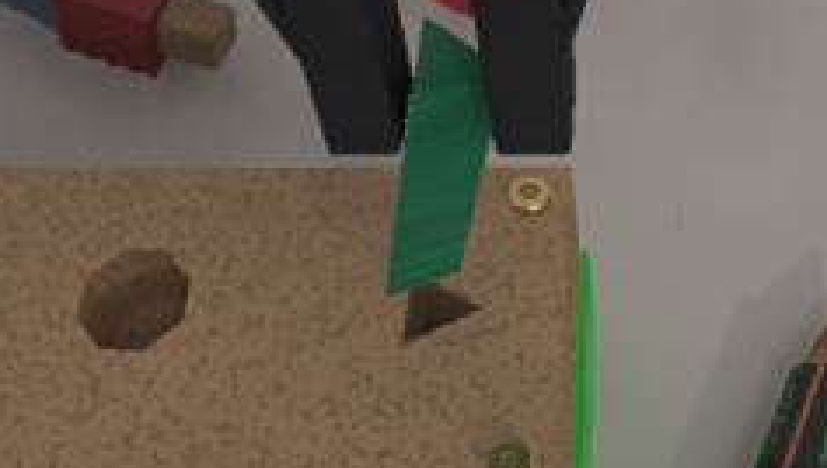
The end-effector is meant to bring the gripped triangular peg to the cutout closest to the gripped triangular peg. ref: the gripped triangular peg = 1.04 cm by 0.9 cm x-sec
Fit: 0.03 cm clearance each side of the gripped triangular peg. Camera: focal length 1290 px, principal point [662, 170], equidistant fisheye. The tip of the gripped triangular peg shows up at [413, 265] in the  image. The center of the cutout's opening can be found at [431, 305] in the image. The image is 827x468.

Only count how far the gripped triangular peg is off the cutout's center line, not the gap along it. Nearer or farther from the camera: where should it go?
nearer
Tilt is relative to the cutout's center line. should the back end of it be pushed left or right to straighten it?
left
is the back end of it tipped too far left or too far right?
right
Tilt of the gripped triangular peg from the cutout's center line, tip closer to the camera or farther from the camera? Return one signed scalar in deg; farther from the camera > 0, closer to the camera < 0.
8
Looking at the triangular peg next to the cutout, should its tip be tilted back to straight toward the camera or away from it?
Its tip should be tilted back toward the camera.
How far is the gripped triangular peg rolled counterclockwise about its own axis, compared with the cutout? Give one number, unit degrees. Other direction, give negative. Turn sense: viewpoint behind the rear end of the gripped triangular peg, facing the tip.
0
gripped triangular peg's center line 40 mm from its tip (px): [445, 72]
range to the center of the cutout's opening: 16.8 cm
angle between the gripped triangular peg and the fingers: 14 deg
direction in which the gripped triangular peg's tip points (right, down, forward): [-0.24, 0.54, 0.81]
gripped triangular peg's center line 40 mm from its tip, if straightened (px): [353, 47]
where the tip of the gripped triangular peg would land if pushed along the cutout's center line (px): [422, 295]
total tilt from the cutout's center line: 14 deg
